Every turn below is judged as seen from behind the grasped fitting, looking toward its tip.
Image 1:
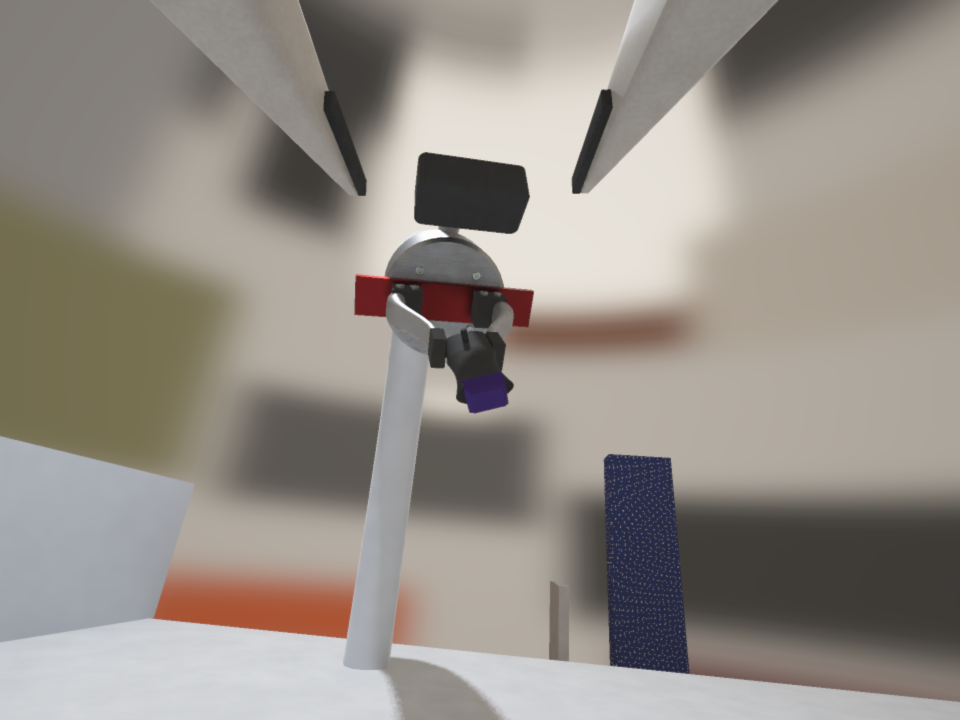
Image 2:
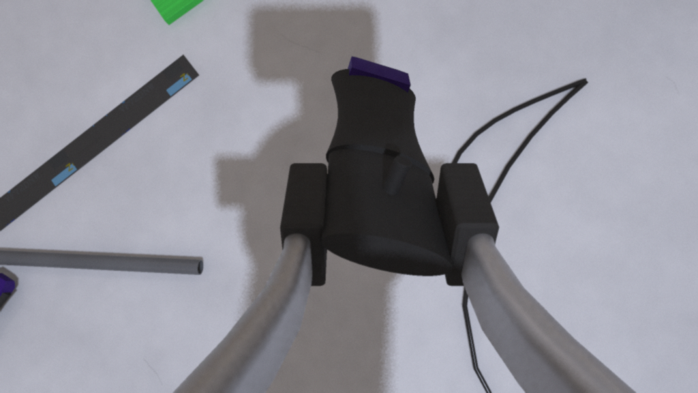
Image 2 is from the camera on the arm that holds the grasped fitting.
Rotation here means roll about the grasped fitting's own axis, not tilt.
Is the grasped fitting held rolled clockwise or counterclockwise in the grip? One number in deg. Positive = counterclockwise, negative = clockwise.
-17

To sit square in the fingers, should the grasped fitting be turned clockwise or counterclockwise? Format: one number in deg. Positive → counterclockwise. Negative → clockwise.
17

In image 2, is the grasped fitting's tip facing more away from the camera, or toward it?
away
